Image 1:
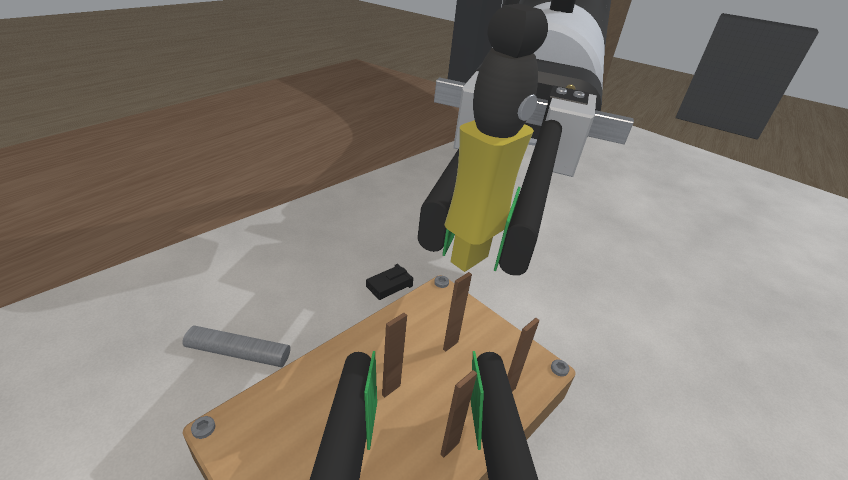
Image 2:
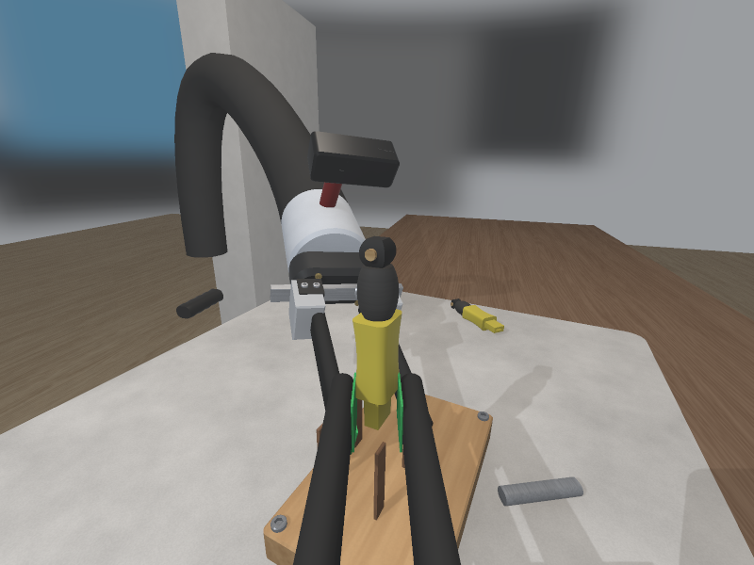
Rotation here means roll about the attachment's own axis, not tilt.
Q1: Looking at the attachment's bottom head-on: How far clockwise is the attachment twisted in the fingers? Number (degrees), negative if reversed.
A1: -26

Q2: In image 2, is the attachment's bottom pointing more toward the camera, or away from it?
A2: away
